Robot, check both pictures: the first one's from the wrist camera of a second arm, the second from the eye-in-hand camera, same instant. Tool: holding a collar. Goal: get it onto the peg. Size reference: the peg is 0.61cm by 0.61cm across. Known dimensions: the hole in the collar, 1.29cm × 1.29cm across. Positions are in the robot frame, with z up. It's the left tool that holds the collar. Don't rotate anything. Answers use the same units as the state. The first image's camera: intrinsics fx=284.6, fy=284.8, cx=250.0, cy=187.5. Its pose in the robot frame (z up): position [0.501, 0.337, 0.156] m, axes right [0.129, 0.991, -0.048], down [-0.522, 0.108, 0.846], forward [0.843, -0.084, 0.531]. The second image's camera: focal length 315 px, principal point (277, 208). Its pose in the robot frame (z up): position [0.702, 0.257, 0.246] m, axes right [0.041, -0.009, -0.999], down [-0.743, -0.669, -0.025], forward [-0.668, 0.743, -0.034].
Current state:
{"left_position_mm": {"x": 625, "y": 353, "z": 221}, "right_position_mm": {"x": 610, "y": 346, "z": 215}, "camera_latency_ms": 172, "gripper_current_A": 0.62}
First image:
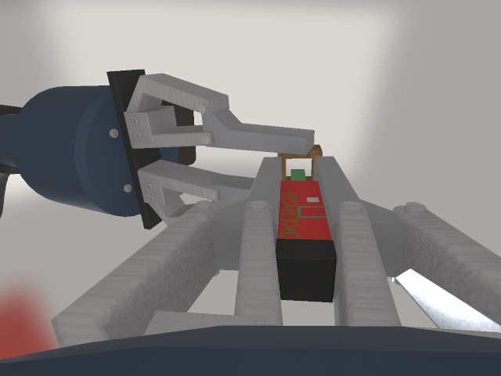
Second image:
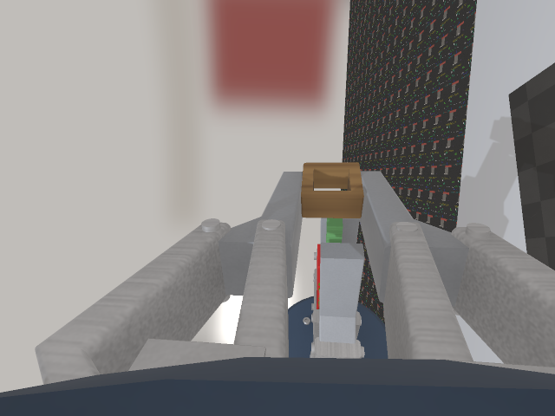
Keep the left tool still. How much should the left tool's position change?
{"x": 0, "y": 0, "z": 0}
